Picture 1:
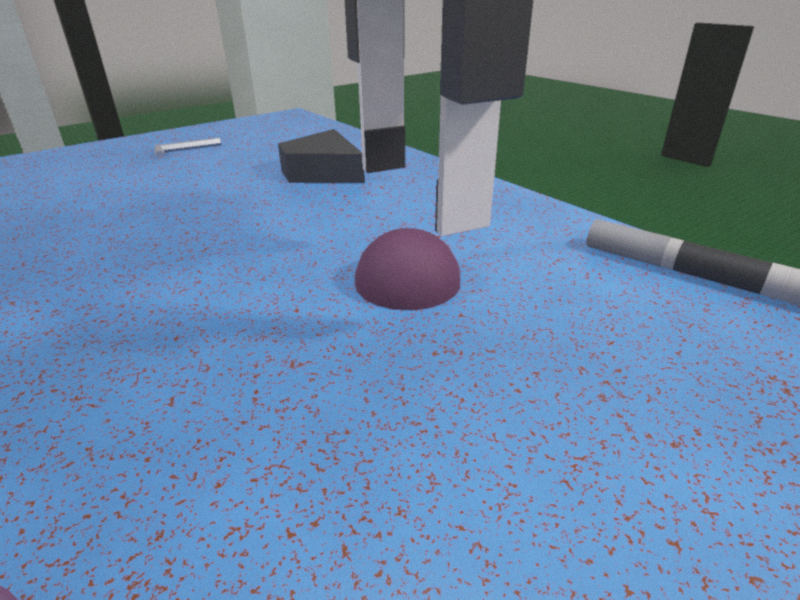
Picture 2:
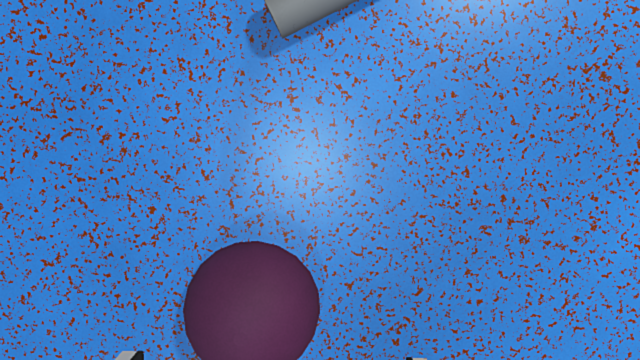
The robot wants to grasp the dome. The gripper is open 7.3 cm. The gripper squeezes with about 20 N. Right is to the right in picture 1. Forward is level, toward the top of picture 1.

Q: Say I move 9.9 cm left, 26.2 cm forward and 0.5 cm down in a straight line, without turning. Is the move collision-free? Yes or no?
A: Yes
